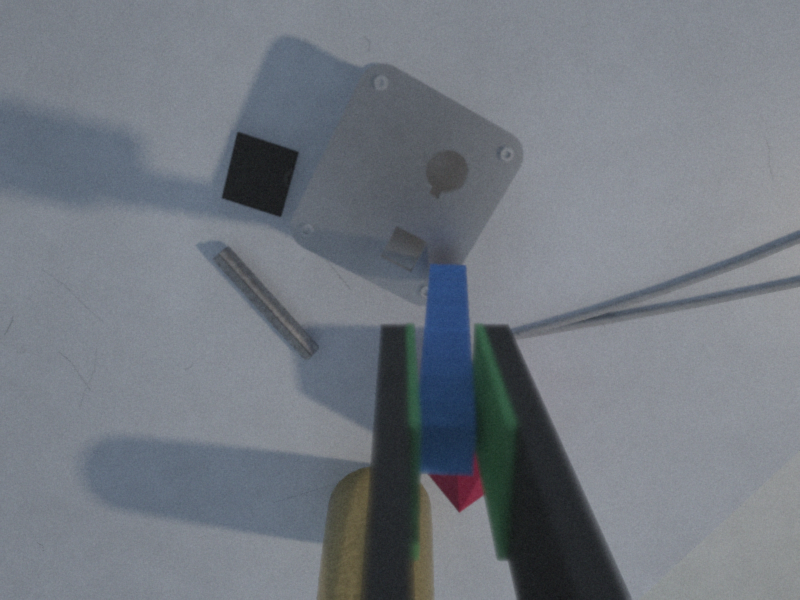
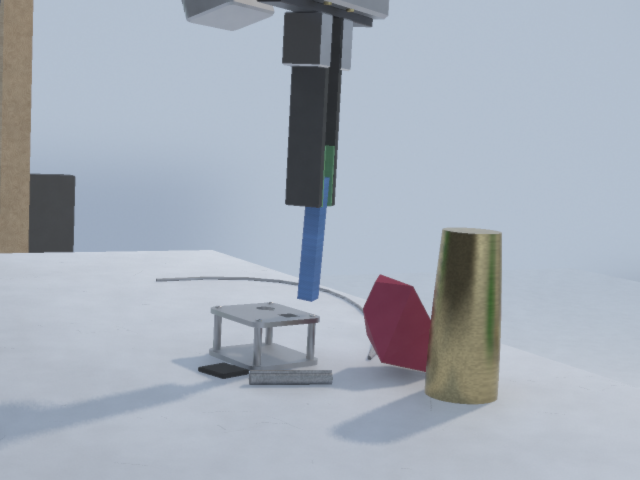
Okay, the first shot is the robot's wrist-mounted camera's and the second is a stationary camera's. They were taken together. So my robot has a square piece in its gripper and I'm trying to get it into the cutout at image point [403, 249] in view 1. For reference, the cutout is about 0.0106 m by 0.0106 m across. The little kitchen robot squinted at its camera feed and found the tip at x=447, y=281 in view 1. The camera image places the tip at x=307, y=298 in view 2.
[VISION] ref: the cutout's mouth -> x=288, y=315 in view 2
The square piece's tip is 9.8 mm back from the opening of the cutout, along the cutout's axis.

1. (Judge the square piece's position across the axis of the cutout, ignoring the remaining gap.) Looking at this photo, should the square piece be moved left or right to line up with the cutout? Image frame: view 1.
It should be moved left.
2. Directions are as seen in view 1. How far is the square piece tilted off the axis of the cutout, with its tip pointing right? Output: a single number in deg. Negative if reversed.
5
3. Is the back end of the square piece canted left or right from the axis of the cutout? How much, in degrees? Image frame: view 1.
5 deg left
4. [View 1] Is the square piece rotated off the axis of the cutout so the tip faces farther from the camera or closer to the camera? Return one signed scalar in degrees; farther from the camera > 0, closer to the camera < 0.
-4
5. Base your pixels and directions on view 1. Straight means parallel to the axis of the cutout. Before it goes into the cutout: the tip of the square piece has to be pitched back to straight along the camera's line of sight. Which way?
Away from the lens
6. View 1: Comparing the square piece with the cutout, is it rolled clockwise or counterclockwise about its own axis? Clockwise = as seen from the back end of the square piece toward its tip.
Counterclockwise
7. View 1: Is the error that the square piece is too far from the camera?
Yes
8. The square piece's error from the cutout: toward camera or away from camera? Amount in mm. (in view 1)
Away from camera, 8.6 mm.
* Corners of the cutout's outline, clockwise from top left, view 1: x=396, y=225, x=427, y=242, x=410, y=272, x=380, y=256
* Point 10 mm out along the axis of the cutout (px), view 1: x=404, y=258
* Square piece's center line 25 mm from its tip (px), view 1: x=446, y=318
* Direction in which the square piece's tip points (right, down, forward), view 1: [0.08, -0.40, 0.91]
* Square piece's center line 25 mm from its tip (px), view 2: x=311, y=260
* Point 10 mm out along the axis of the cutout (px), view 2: x=289, y=299
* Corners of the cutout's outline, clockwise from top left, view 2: x=276, y=314, x=290, y=313, x=300, y=316, x=286, y=317
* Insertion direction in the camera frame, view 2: [-0.05, 0.99, 0.11]
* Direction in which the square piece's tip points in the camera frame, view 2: [-0.09, 0.97, 0.21]
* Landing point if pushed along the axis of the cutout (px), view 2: x=307, y=313
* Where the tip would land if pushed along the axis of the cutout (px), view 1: x=445, y=271
